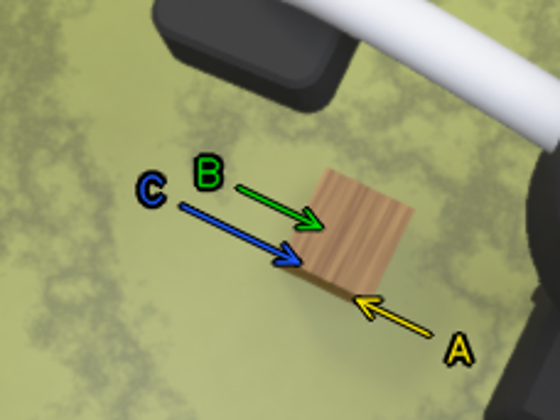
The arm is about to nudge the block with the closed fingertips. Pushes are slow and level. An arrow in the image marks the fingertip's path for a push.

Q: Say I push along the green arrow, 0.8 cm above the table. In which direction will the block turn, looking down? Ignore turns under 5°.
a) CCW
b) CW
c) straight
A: c
